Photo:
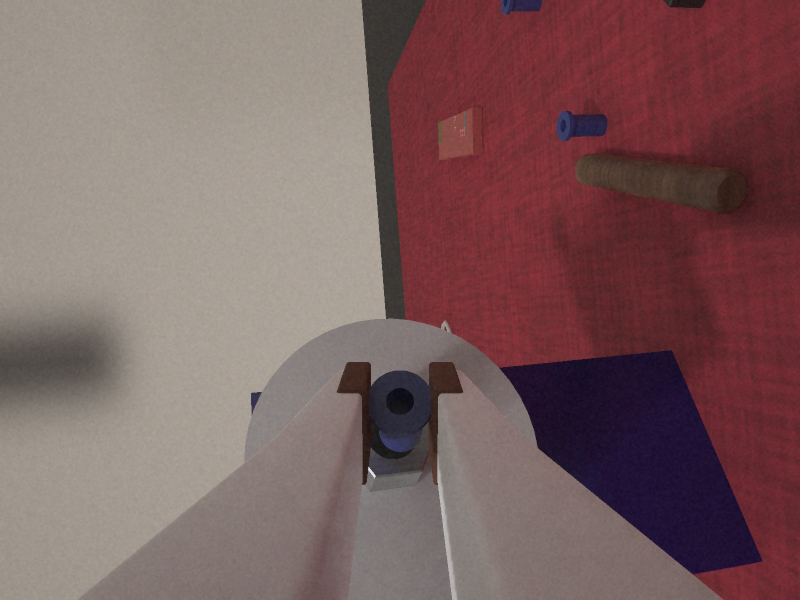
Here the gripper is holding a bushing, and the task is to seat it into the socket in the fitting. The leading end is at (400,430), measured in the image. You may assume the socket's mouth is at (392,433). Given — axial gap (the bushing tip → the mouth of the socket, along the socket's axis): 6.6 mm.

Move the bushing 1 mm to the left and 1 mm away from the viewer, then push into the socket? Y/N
No. Tilt the bushing's rear end 6.5° to the right and 4.2° away from the viewer, pivoting on its leading end. Then make that move, and guide it straight in.
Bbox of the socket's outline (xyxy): [366, 409, 417, 459]
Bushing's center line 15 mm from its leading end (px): (400,407)
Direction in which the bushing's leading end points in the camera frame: [0.01, 0.49, 0.87]
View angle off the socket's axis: 19.6°
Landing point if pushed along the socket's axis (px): (397,439)
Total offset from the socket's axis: 2 mm
